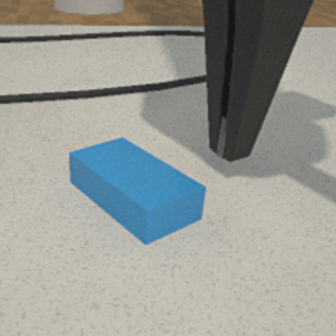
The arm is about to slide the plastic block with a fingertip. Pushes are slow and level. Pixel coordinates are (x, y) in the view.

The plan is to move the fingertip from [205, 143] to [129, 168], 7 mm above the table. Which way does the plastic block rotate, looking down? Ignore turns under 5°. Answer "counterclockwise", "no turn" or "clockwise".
counterclockwise
